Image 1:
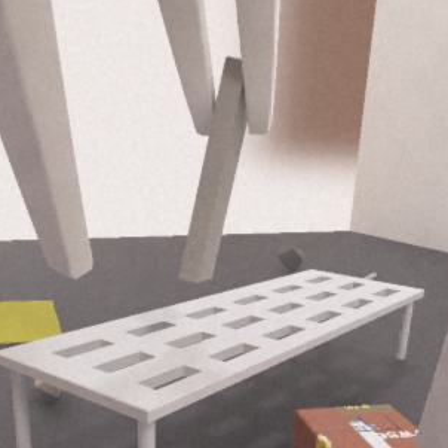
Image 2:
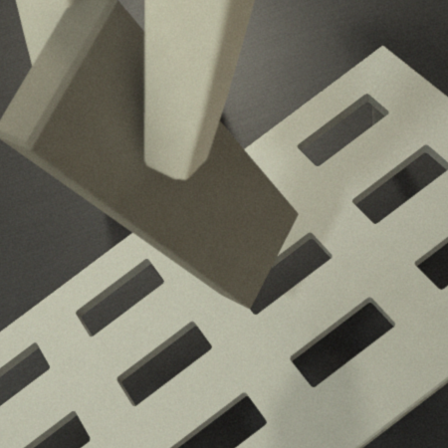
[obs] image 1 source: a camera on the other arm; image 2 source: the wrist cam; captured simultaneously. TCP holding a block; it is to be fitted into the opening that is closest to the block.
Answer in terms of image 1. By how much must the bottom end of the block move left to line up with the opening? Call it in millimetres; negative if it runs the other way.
0.9

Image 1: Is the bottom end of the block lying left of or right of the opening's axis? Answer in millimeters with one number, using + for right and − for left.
0.9

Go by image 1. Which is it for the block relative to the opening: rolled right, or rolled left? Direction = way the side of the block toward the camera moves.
right

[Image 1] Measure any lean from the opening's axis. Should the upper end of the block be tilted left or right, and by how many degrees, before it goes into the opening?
Left, 11 degrees

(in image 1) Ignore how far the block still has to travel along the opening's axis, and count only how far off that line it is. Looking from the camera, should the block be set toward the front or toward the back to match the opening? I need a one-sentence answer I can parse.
It should be set toward the front.

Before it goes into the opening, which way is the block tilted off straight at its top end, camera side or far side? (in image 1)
Far side

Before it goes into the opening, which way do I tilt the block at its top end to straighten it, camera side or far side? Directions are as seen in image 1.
Camera side
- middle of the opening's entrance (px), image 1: x=191, y=339
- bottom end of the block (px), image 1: x=195, y=279
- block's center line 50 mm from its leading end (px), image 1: x=226, y=138
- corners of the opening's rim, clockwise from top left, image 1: x=162, y=343, x=201, y=331, x=217, y=335, x=179, y=348
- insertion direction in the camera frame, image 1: [-0.05, 0.93, 0.36]
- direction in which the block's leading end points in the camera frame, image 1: [-0.23, 0.94, 0.27]
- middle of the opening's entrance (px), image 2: x=283, y=272
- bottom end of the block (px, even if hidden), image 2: x=260, y=255
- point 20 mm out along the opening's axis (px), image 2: x=270, y=239
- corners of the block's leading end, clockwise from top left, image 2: x=269, y=205, x=297, y=215, x=250, y=307, x=223, y=294
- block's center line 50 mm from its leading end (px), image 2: x=143, y=147
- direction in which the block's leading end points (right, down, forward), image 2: [0.49, 0.40, 0.77]
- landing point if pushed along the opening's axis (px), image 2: x=275, y=289
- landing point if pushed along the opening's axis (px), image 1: x=193, y=336
